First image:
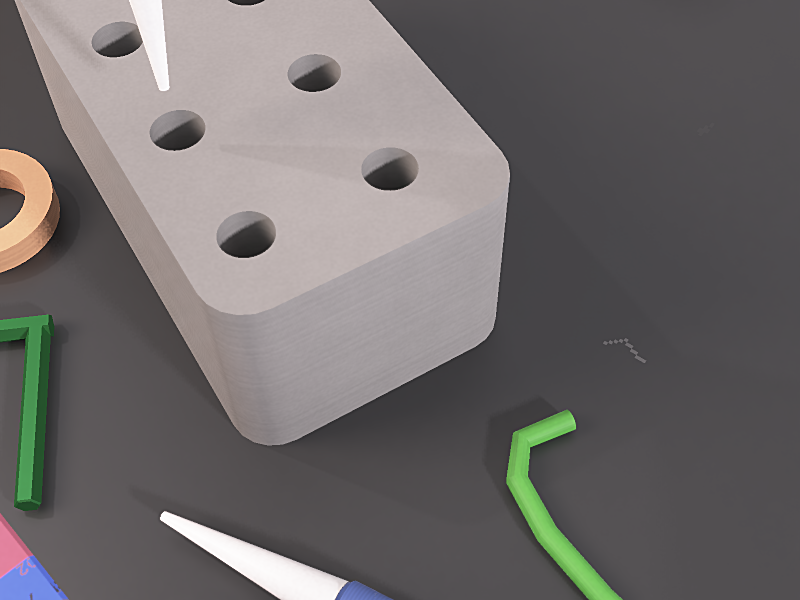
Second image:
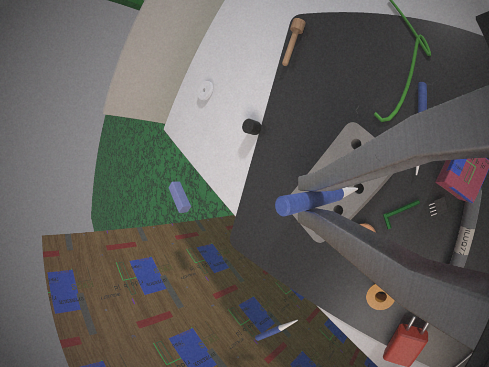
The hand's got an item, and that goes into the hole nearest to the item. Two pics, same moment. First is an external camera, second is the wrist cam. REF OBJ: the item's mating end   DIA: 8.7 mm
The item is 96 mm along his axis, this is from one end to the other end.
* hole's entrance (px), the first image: (177, 130)
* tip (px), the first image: (164, 88)
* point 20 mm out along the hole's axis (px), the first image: (156, 45)
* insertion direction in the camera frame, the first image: [0.02, 0.57, 0.82]
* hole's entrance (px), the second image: (358, 188)
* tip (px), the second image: (356, 188)
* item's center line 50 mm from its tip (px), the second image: (328, 195)
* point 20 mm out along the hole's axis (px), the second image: (353, 188)
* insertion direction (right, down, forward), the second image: [0.66, 0.00, 0.75]
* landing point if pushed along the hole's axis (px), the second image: (359, 188)
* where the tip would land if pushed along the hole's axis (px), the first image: (175, 133)

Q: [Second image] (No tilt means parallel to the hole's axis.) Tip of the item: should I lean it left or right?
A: Left.

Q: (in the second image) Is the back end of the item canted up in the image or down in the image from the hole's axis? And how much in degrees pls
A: down, 4 degrees

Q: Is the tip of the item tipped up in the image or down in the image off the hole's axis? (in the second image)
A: up

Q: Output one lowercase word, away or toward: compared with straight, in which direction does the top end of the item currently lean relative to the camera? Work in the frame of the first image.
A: away

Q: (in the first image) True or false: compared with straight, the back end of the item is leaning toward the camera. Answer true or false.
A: false
